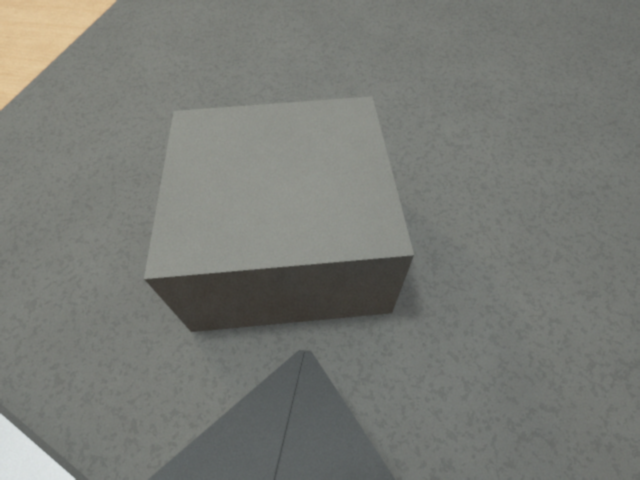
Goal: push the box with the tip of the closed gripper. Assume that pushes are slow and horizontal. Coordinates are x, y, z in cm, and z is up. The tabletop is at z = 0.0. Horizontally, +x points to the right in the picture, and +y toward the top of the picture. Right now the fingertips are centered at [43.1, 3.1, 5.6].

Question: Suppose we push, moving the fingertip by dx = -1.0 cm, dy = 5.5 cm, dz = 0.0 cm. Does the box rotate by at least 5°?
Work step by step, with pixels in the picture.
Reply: The push goes from [304, 354] to [287, 242].
In the picture, it goes mostly up.
The center of mass is at [283, 212]. Projected to the push's height, it's at [279, 187].
The push's line passes through the center of mass.
Pushing up, through the center of mass, slides it with almost no turn.
Answer: No
